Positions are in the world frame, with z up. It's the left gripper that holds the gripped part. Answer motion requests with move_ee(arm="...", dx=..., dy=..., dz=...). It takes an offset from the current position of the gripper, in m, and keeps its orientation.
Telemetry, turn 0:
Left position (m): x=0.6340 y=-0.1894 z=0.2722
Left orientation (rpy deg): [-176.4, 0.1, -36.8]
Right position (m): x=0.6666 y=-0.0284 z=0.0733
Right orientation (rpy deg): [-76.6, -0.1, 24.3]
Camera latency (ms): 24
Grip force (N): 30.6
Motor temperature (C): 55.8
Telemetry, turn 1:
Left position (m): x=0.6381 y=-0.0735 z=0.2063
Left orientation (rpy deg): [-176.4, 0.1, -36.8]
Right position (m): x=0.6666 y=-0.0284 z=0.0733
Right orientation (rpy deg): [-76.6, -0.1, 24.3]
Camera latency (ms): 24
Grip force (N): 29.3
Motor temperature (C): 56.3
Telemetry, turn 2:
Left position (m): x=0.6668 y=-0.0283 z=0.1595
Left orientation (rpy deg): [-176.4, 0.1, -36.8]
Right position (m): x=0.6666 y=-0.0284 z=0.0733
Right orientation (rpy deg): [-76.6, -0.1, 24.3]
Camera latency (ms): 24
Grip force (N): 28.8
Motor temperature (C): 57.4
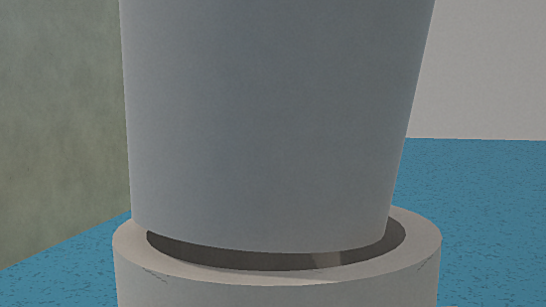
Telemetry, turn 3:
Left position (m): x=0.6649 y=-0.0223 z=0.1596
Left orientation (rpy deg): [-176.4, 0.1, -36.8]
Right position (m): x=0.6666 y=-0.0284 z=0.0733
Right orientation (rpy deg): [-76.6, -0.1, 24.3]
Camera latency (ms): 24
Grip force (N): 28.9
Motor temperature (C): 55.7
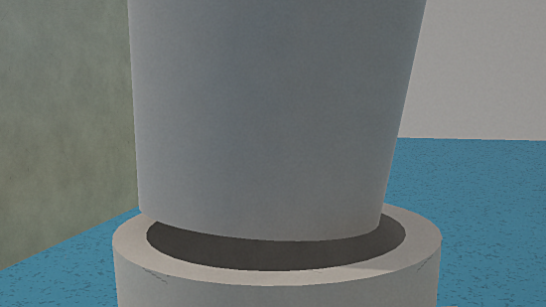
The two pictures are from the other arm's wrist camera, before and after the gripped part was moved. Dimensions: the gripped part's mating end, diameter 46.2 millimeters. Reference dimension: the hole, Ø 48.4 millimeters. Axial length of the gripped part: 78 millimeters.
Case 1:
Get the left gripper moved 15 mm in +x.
move_ee(arm="left", dx=0.0150, dy=0.0000, dz=0.0000)
